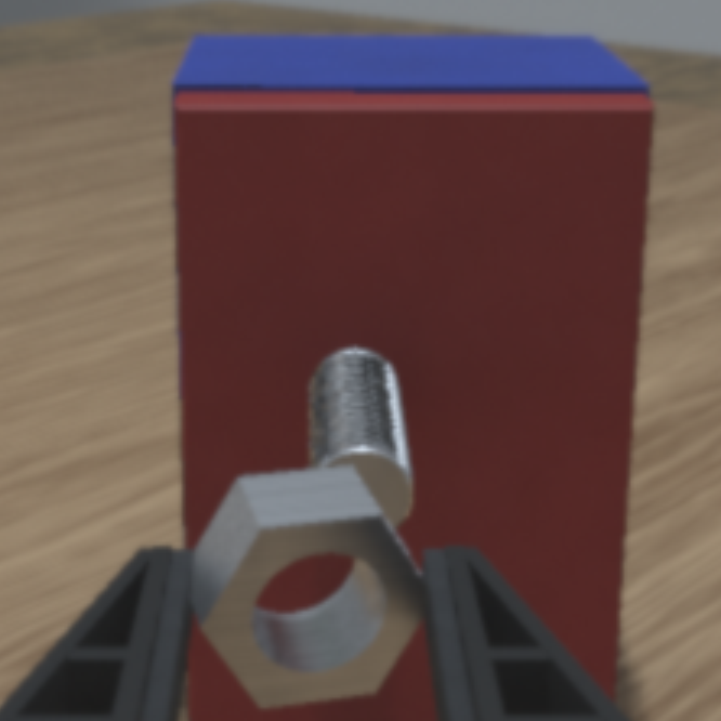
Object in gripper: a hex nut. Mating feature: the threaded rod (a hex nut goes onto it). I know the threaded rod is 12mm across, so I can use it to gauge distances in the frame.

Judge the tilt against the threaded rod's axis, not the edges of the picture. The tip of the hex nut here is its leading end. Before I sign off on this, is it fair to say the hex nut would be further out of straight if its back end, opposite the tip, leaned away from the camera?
Yes
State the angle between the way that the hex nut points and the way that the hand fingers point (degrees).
15
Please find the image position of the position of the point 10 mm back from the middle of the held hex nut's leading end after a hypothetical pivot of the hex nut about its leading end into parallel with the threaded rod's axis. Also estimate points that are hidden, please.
(293, 605)
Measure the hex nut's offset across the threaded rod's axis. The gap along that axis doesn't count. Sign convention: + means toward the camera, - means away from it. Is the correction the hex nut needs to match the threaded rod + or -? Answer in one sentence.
The correction is -.
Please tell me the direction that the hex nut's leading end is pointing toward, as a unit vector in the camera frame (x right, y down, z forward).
[-0.24, -0.39, 0.89]
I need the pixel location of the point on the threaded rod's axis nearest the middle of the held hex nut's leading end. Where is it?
(369, 598)
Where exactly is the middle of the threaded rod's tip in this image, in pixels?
(361, 495)
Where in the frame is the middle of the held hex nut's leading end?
(294, 557)
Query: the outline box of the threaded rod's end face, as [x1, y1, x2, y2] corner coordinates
[311, 448, 412, 541]
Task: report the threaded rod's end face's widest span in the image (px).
102
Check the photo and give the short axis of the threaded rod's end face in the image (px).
93
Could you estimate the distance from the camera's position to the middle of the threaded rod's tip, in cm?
18.7 cm
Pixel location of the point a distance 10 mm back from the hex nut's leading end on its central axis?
(319, 612)
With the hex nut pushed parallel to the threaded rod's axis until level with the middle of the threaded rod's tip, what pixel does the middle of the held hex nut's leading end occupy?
(296, 458)
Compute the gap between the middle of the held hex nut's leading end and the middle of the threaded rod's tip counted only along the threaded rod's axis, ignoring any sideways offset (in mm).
25.1
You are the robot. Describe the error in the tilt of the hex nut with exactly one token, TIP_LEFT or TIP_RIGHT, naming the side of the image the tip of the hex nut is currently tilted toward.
TIP_LEFT
